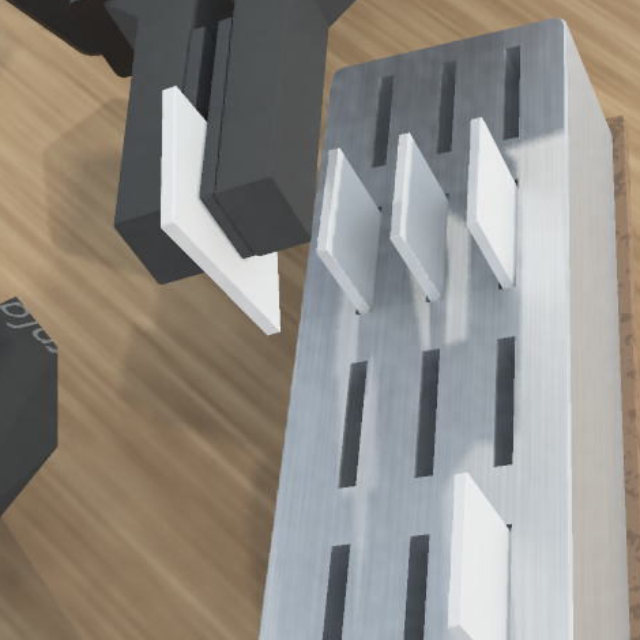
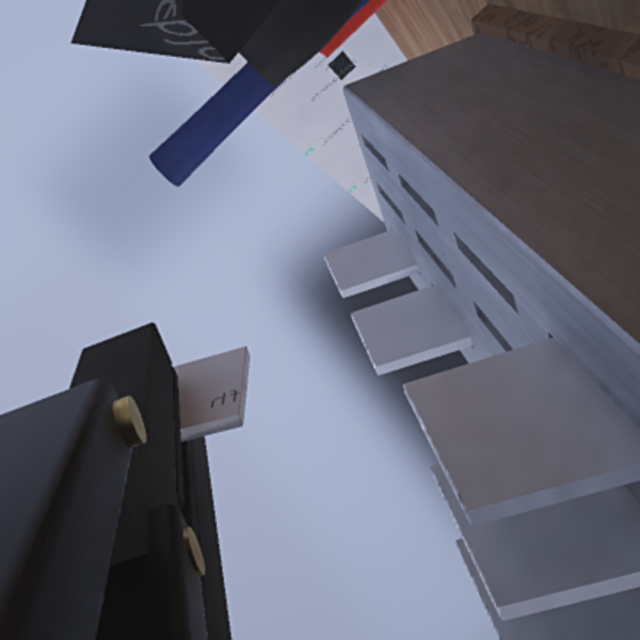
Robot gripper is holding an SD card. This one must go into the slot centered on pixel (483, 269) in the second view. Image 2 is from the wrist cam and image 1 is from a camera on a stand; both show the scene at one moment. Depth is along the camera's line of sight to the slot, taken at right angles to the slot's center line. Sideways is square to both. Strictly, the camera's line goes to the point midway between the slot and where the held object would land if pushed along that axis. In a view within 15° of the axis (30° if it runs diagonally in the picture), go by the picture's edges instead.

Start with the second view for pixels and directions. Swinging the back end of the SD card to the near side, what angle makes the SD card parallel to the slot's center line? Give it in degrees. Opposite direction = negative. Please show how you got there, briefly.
If it were straight, the SD card would be seen about 97° from end-on
It's seen about 101° from end-on
Its back end leans 101 - 97 = 4° to the far side, so its leading end points to the near side
Answer: 4
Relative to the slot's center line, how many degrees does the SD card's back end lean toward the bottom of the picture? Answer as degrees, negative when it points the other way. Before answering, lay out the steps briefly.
Leading end at [245, 382]
10 mm back along its center line: [188, 397]
If it were straight, that would be at [188, 401]
The difference has a component of 3.0 px toward the top of the picture
At about 6.13 px/mm, that's 3.0 / 6.13 = 0.5 mm
Its back end leans asin(0.5 / 10) = 3° that way, so its leading end points toward the bottom of the picture
Answer: -3
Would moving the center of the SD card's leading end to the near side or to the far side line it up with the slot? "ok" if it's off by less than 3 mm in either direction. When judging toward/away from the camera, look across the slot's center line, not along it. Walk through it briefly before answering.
The second view: leading end at [245, 382], slot at [483, 269]
The first view: leading end at [272, 268], slot at [353, 422]
Let g be the gap along the axis, d the offset away from the second view's camera, and s the offset downward in the second view
s ≈ 5.2 mm
In the second view it looks 39.9 mm out along the axis: 0.98 g + 0.2 d = 39.9
In the first view it looks 26.5 mm out along the axis: 0.63 g - 0.77 d - 0.09 s = 26.5
Solving: g = 41.0 mm, d = -1.5 mm
Answer: ok
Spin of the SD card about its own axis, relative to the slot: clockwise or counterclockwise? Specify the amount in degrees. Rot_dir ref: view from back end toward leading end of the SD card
Counterclockwise, 7 degrees
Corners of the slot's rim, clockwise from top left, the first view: [350, 363], [367, 360], [355, 486], [337, 488]
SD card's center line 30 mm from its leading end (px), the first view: [175, 161]
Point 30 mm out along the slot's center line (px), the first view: [278, 331]
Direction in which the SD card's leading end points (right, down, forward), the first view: [0.35, 0.50, 0.79]
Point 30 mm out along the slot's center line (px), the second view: [299, 330]
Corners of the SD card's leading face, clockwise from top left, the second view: [246, 345], [250, 356], [243, 426], [239, 414]
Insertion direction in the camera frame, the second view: [0.92, -0.34, -0.18]
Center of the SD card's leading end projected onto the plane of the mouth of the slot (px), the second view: [498, 300]
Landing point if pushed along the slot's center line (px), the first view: [374, 400]
